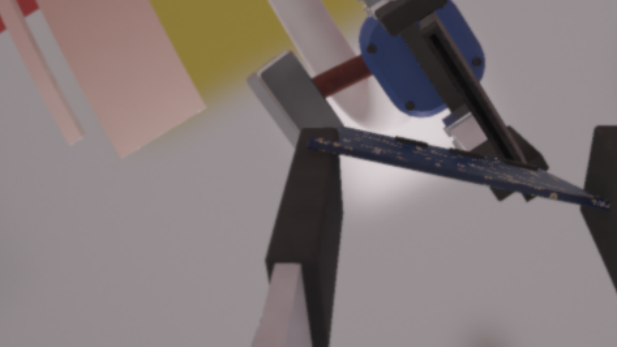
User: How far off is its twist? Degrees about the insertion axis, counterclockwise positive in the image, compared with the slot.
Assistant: +45
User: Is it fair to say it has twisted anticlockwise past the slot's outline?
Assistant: Yes
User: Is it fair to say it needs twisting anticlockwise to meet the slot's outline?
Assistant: No
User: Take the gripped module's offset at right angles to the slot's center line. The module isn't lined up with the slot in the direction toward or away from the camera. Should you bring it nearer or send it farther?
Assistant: Nearer
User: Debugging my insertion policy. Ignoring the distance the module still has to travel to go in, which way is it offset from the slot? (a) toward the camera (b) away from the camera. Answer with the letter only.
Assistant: b
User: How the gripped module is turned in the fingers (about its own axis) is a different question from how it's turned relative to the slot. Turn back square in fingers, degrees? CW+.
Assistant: -13°
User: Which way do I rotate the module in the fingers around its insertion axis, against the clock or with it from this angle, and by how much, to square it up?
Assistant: Against the clock, 13°
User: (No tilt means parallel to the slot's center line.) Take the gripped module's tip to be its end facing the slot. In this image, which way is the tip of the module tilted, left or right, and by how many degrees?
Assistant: Left, 5 degrees
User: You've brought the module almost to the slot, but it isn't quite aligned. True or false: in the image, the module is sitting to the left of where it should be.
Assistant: True
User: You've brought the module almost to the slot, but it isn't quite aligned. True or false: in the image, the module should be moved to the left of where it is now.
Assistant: False
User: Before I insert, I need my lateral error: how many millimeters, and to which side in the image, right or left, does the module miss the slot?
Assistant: 13.8 mm, left
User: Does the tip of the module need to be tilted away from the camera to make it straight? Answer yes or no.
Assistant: no
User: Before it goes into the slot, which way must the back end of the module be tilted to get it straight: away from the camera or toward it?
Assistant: The back end must be tilted 16° away from the camera.
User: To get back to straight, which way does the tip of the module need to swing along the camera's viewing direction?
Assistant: Toward the camera
